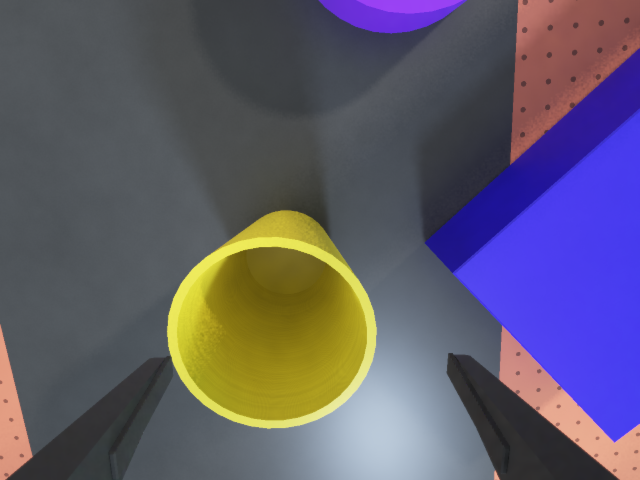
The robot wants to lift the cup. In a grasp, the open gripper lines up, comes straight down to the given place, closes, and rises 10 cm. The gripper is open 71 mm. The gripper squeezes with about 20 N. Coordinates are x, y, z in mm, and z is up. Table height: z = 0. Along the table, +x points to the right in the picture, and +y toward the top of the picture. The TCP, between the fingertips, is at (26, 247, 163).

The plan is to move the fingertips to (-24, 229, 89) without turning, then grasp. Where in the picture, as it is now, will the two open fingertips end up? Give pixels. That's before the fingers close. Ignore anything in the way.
(106, 314) and (276, 312)

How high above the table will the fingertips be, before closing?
89 mm

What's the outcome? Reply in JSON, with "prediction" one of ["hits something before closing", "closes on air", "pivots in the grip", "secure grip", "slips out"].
{"prediction": "secure grip"}

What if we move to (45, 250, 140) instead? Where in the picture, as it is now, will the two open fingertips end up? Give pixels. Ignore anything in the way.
(257, 316) and (487, 315)

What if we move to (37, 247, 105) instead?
(245, 286) and (431, 285)
